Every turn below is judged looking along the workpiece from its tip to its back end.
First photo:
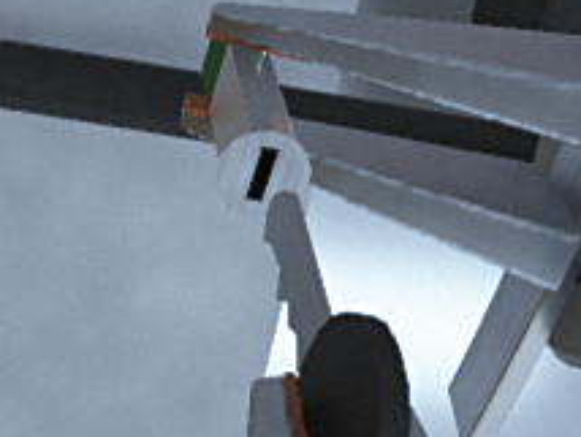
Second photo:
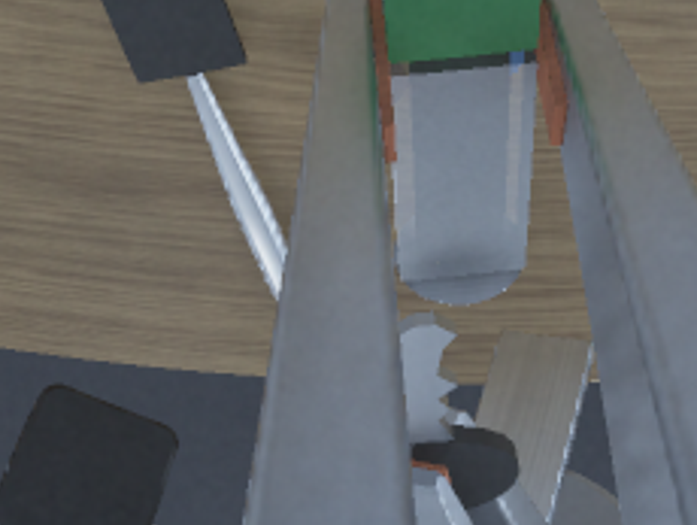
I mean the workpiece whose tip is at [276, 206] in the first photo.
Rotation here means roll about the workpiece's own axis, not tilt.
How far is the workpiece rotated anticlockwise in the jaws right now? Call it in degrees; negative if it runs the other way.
21.3

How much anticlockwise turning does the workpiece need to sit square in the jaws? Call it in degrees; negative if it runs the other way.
-21.3

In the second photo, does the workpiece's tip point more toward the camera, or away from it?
toward
